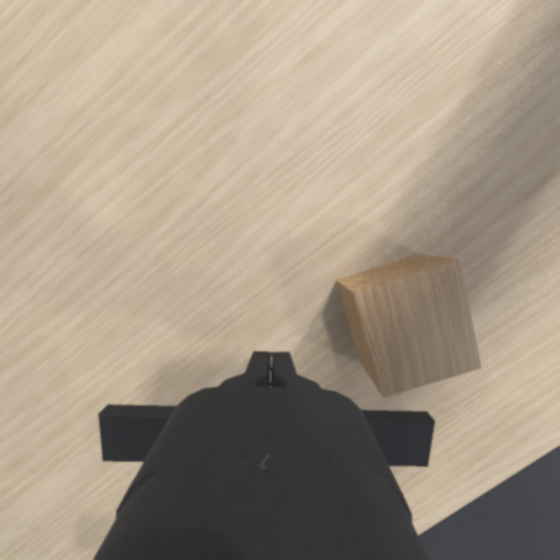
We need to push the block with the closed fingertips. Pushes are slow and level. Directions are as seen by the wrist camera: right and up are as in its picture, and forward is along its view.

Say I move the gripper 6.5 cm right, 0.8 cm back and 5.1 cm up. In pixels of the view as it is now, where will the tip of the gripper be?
[399, 273]

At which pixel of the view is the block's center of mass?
[401, 319]

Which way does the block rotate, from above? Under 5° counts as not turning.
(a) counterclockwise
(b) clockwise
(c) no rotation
b
